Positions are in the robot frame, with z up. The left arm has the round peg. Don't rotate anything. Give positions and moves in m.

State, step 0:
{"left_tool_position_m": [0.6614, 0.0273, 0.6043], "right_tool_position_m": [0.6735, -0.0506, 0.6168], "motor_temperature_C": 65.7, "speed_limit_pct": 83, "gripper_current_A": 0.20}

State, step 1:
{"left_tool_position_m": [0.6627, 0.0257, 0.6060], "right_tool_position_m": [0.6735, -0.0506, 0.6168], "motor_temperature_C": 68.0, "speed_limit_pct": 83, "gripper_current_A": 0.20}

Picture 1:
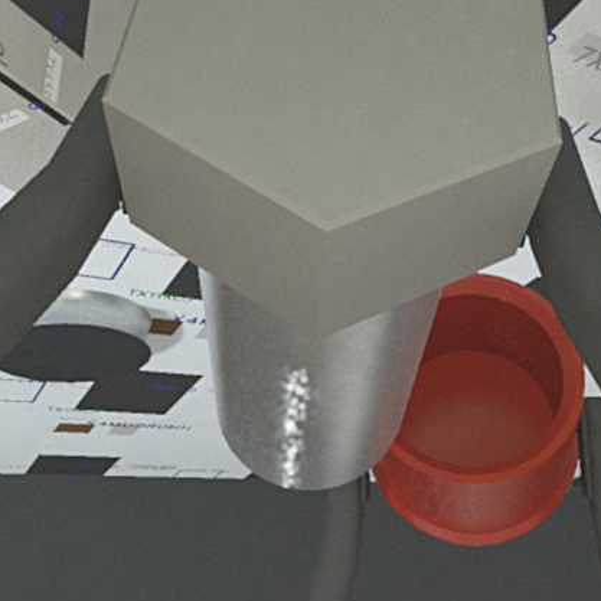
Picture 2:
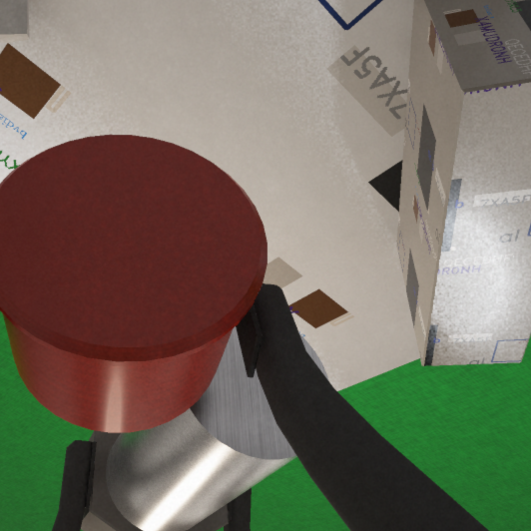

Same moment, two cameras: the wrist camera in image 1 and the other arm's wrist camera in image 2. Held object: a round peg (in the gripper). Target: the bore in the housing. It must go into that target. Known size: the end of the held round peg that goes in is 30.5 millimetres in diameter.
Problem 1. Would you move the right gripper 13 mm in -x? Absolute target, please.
[0.6605, -0.0506, 0.6168]

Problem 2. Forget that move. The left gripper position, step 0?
[0.6614, 0.0273, 0.6043]
